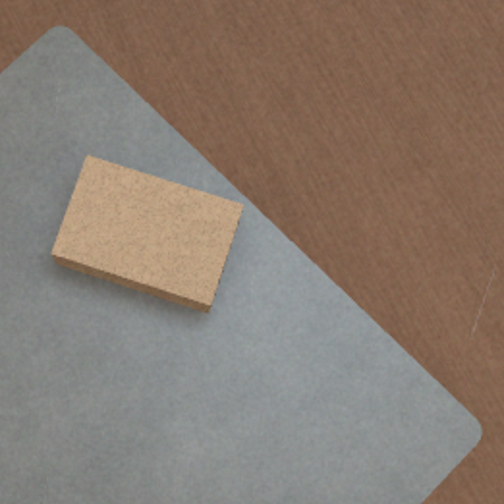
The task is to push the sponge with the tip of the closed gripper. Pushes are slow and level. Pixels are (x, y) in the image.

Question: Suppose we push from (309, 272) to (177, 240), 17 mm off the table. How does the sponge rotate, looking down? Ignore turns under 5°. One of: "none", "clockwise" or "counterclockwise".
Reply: none
